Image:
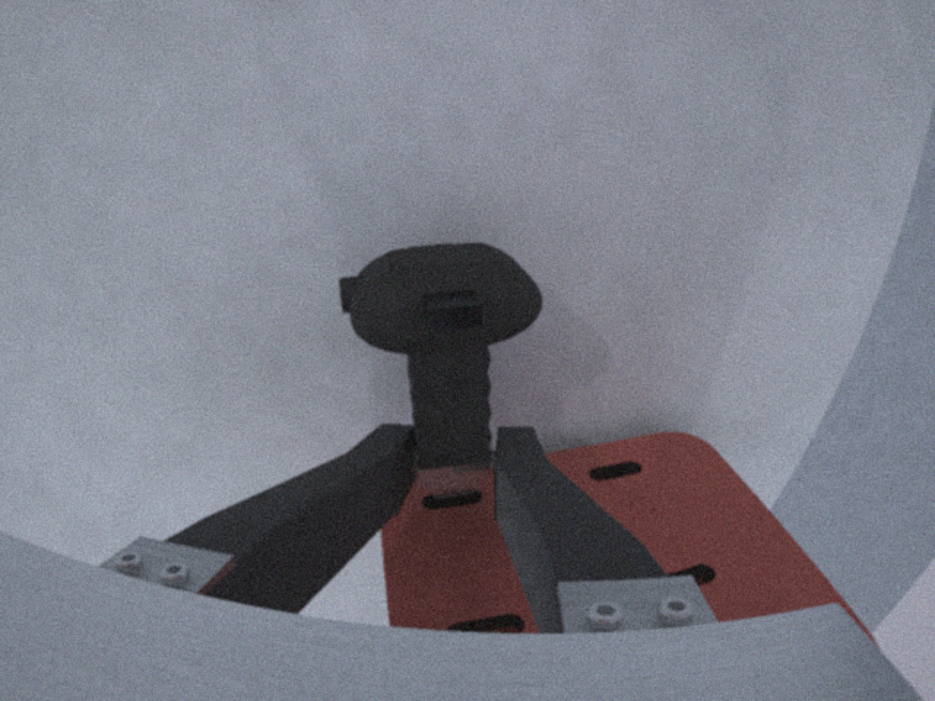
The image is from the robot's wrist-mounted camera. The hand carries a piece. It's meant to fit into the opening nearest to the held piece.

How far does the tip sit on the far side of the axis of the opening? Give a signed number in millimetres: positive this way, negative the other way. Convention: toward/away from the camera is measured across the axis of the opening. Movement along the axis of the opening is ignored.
-0.1
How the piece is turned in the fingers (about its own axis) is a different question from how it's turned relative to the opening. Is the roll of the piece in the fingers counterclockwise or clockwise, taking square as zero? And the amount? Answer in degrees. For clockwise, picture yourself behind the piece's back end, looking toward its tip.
15.2° counterclockwise
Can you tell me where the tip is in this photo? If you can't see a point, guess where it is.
(454, 492)
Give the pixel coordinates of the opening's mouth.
(452, 499)
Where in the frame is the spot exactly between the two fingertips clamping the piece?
(456, 452)
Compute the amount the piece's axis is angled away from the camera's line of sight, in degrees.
47.0
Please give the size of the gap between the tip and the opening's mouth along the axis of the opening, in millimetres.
2.8
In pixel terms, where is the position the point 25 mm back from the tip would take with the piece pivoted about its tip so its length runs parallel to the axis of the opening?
(450, 421)
